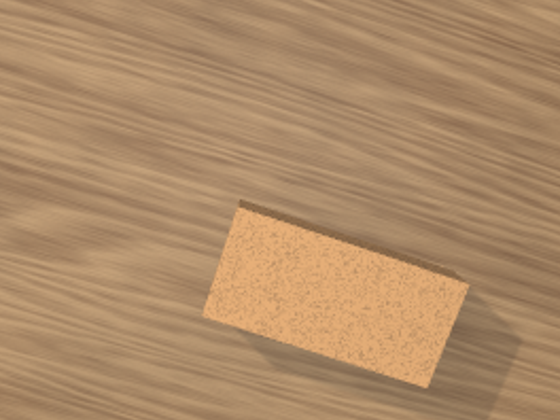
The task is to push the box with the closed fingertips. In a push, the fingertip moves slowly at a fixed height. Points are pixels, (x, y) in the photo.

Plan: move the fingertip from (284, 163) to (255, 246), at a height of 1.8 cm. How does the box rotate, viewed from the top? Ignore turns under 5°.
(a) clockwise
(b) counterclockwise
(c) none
b
